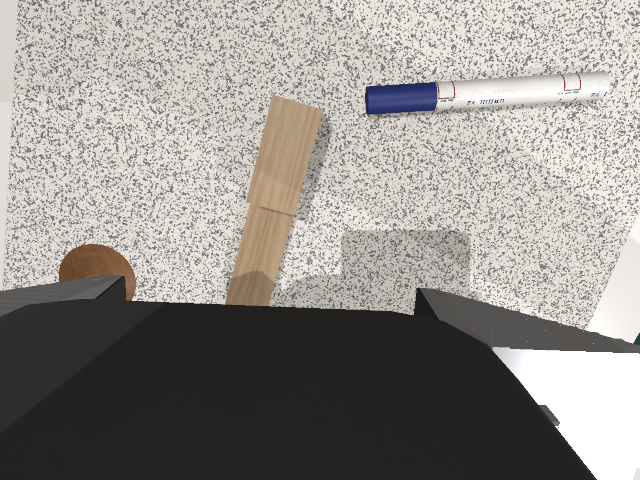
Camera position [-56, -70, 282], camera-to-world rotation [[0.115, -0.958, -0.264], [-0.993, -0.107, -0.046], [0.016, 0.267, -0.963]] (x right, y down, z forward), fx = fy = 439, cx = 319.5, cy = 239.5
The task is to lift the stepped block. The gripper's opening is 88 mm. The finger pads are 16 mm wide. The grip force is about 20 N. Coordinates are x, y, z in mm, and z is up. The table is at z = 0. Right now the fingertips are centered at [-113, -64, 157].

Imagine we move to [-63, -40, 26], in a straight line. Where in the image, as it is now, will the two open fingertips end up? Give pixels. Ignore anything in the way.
[179, 120] and [336, 129]

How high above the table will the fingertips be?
26 mm

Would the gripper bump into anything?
No

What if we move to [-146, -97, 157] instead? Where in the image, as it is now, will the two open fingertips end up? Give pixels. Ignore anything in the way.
[230, 405] and [494, 414]

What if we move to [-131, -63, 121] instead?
[161, 305] and [383, 314]

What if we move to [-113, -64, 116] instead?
[169, 258] and [390, 268]

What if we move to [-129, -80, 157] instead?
[178, 354] and [453, 364]
